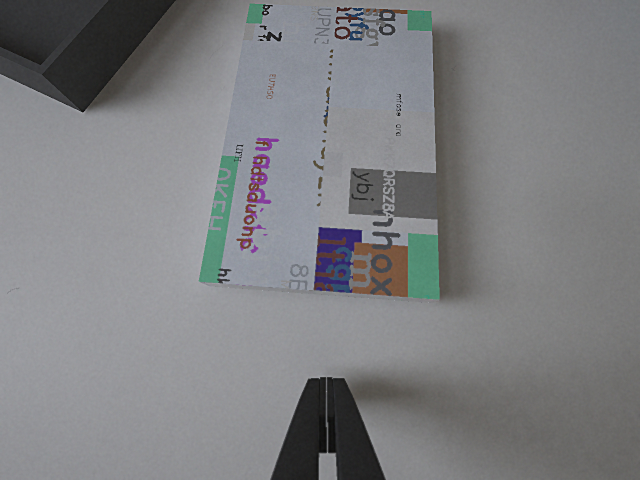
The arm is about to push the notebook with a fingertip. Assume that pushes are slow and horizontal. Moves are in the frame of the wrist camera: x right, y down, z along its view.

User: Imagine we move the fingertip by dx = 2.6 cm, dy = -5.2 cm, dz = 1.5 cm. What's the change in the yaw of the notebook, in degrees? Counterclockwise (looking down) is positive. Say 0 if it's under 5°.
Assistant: 9
